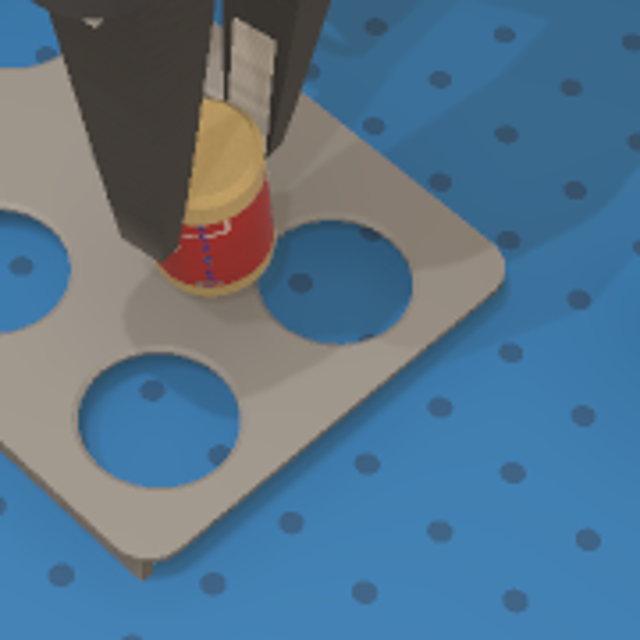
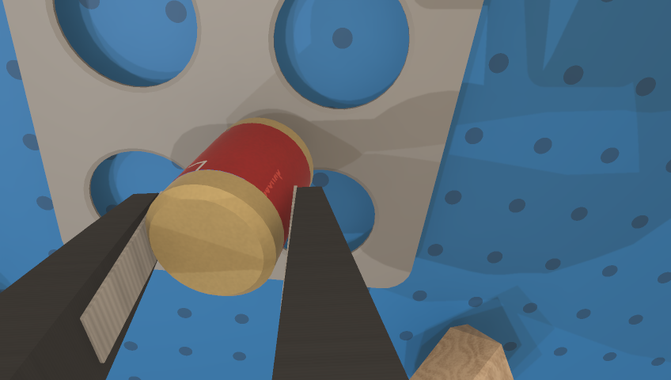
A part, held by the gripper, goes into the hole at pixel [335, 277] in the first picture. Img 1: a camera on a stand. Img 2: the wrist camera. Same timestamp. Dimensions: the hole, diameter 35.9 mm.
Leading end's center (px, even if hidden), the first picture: (213, 245)
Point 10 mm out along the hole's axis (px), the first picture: (338, 251)
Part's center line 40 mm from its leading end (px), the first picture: (197, 151)
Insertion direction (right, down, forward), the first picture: [-0.05, 0.54, 0.84]
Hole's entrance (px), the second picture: (320, 219)
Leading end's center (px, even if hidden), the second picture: (266, 162)
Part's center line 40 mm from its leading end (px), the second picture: (208, 246)
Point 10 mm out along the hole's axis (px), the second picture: (319, 238)
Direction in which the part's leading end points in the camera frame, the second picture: [0.16, -0.49, 0.86]
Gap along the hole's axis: 6.4 mm
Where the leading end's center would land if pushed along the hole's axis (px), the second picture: (269, 152)
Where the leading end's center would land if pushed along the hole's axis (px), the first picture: (213, 262)
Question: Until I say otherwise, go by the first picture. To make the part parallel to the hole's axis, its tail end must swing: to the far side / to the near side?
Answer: Far side
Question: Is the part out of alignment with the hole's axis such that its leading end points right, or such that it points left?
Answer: Right
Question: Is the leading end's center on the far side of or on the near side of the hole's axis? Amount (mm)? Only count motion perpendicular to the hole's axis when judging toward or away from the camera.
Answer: Far side, 1.5 mm
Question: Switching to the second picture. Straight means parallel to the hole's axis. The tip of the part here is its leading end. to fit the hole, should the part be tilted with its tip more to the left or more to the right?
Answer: left
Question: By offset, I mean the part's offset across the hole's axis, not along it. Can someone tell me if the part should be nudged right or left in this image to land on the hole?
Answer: It should be nudged right.
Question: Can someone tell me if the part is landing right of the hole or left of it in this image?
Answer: It's landing left of it.
